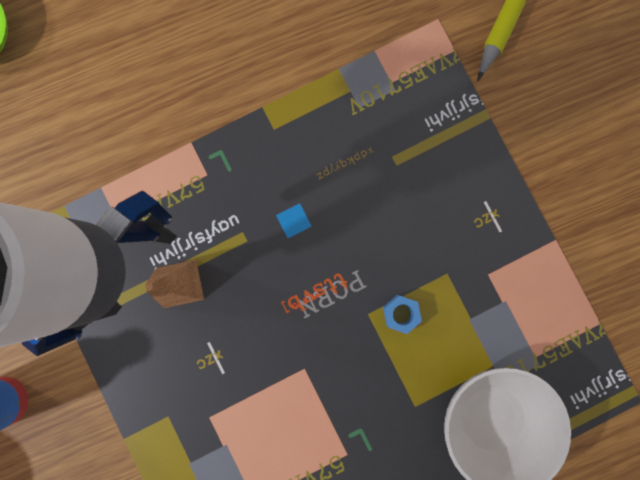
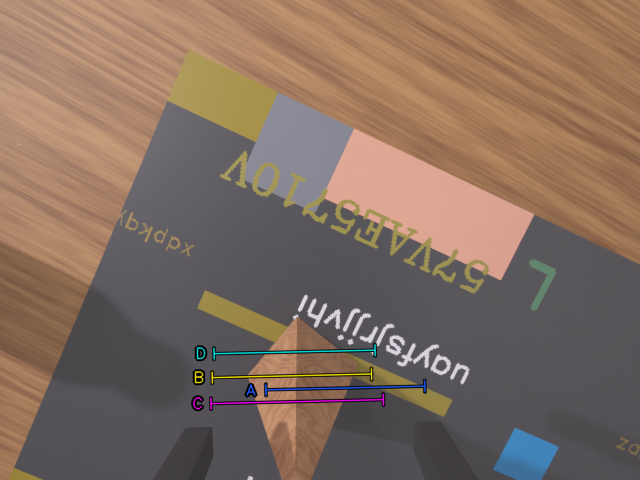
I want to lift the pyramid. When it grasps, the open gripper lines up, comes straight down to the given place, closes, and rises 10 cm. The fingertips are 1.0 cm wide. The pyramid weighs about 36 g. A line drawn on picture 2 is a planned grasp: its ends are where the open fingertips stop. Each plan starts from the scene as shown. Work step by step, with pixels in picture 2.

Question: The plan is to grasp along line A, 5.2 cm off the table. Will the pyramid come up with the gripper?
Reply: Open fingertips: (265, 389) and (424, 386)
Way in: clear.
The fingers overlap it by 2.4 cm from their tips.
They meet a corner or a slope.
That's too steep for friction to hold.
Answer: No

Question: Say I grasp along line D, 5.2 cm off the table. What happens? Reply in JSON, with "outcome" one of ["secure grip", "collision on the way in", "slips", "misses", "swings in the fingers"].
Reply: Open fingertips: (214, 353) and (375, 350)
Way in: clear.
Between the pads: nothing. They close 0.9 cm to the side of it.
Answer: {"outcome": "misses"}
